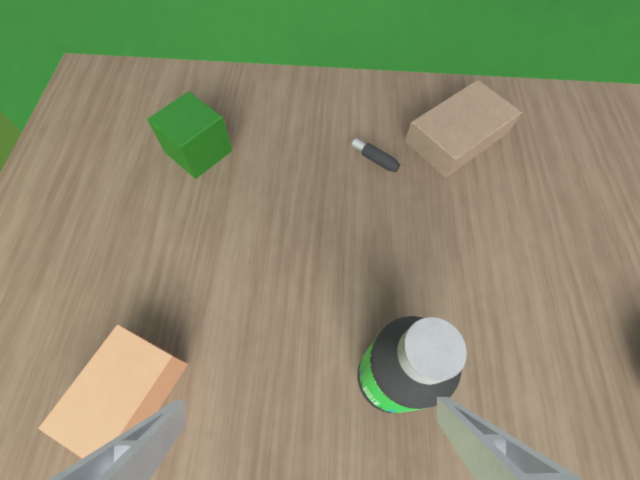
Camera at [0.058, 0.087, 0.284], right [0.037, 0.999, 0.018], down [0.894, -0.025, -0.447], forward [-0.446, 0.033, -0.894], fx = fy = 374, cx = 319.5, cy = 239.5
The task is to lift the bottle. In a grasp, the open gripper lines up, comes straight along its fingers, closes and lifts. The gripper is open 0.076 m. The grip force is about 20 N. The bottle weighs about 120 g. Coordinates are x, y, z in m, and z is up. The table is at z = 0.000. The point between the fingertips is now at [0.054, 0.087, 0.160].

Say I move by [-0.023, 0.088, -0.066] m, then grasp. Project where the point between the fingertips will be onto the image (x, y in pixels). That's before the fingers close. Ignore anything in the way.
[489, 359]

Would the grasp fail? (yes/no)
yes

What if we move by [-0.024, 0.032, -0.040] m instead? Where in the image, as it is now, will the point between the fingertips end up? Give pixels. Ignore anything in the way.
[386, 349]

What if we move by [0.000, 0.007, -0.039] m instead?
[329, 414]

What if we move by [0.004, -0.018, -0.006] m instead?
[253, 428]

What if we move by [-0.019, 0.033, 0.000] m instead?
[411, 344]
